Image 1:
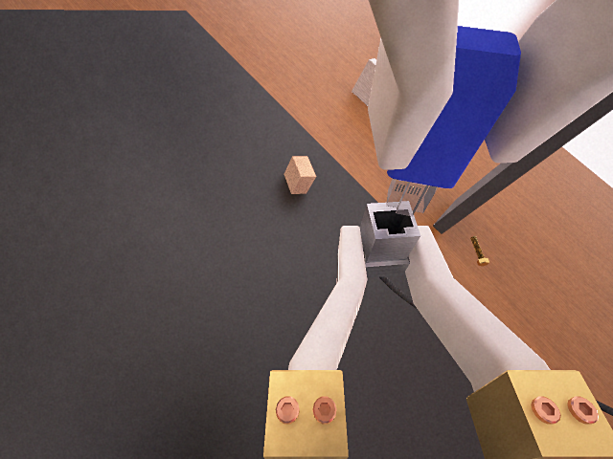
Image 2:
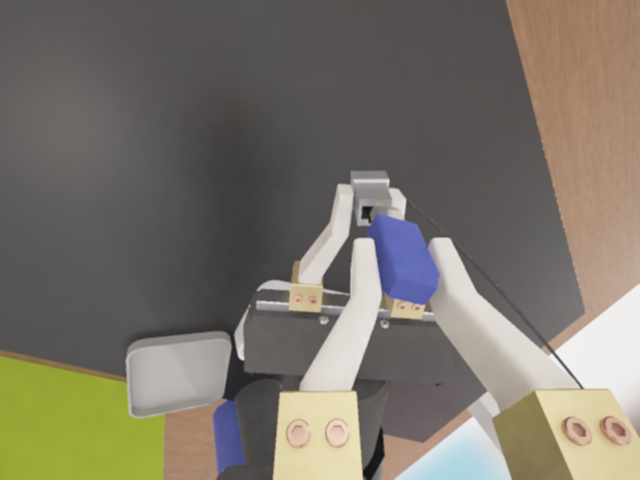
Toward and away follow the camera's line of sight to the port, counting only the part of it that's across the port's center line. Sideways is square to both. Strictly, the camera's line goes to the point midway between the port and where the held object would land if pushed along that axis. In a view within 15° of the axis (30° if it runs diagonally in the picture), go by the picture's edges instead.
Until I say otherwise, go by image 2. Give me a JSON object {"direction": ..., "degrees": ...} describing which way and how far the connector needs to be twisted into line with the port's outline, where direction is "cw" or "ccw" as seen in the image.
{"direction": "ccw", "degrees": 19}

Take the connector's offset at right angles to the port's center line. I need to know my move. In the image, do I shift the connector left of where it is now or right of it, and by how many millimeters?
Left of it, 4.6 mm

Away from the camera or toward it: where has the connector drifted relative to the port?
Toward it

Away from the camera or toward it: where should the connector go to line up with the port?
Away from it

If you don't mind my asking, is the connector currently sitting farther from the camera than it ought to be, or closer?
closer
